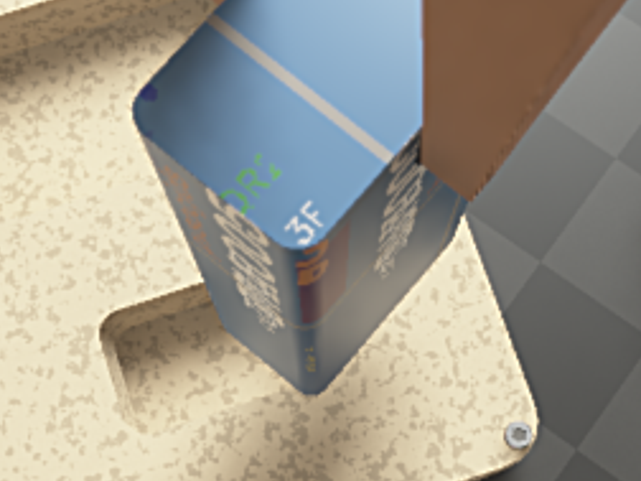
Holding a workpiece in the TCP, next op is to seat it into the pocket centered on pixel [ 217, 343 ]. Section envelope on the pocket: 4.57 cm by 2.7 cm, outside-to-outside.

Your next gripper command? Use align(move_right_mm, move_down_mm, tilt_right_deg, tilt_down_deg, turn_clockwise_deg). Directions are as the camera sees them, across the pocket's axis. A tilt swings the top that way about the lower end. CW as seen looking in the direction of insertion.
align(-25.3, 7.3, -1, 1, 31)
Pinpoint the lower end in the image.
(339, 274)
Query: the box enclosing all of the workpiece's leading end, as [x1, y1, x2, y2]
[213, 151, 462, 403]
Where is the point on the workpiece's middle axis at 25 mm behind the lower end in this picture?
(341, 227)
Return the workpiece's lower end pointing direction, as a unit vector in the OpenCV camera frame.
[0.00, 0.17, 0.98]
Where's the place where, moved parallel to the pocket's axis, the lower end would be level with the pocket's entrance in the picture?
(340, 308)
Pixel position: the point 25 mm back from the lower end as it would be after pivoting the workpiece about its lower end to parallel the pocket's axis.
(338, 230)
